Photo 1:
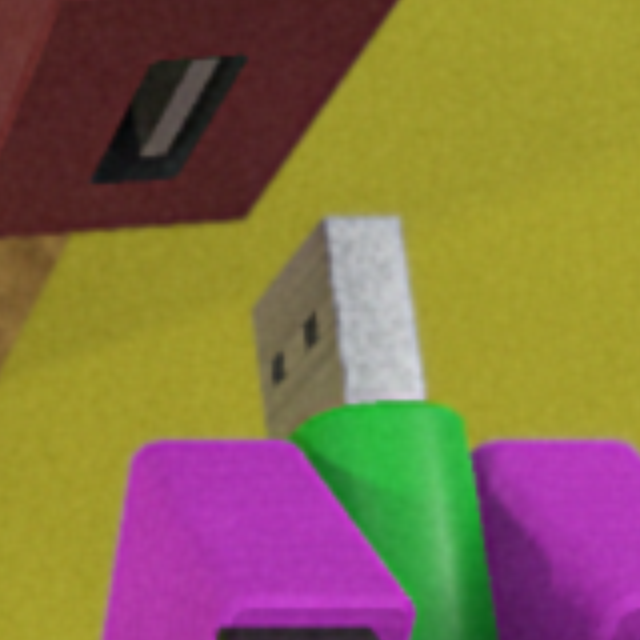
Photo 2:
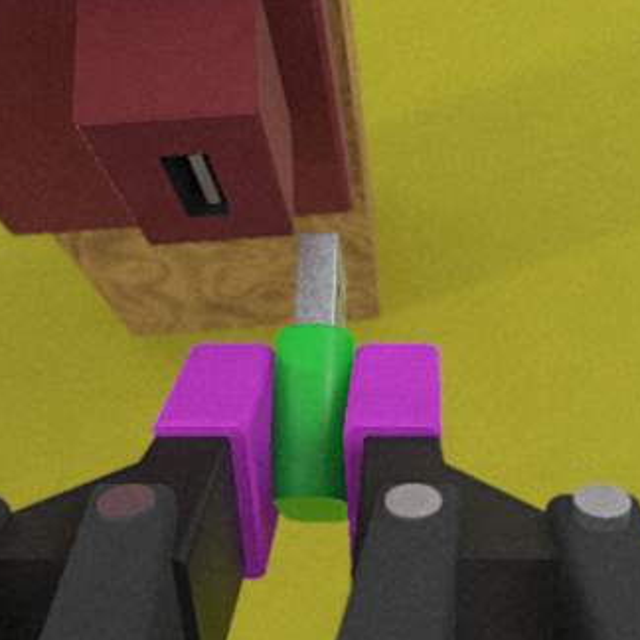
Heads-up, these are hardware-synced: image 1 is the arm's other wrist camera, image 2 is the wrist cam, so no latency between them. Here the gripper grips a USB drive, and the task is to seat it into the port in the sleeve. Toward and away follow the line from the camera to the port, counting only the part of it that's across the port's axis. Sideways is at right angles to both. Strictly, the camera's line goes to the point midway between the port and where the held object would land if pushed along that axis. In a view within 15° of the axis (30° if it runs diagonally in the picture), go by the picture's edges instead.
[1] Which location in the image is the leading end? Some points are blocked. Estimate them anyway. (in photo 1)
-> (321, 262)

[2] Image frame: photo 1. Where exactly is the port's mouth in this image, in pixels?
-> (164, 123)

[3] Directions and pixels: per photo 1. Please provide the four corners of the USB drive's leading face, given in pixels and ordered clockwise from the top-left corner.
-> (321, 214), (401, 214), (321, 306), (248, 306)

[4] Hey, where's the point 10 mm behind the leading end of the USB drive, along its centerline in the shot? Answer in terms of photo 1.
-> (341, 419)

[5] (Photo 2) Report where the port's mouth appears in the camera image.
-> (197, 187)

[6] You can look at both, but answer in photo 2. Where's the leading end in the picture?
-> (323, 256)

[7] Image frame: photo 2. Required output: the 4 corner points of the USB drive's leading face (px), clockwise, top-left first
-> (298, 232), (337, 232), (346, 277), (311, 277)

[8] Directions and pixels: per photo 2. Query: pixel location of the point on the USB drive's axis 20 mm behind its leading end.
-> (317, 415)

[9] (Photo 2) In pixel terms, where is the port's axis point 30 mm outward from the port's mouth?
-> (197, 453)

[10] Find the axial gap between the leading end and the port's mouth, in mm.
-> 3.2 mm

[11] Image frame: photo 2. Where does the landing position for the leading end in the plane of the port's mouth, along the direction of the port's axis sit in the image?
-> (322, 232)

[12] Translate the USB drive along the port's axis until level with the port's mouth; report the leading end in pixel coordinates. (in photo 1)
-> (310, 214)

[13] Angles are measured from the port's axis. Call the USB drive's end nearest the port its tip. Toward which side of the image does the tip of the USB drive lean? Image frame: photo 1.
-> Right

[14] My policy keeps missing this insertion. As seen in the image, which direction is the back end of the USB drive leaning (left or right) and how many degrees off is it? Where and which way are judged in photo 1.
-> Left, 4 degrees

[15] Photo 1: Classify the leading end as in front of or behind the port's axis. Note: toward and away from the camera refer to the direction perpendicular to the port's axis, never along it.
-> Behind

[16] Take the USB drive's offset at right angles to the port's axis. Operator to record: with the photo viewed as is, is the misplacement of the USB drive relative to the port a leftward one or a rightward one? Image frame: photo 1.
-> Rightward

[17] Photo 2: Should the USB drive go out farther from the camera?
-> No

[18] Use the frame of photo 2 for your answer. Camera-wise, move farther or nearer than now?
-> Nearer

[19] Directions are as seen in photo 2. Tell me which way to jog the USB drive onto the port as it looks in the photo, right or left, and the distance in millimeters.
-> Left, 14.0 millimeters

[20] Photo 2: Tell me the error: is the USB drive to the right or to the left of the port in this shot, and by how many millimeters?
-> To the right, 14.0 millimeters
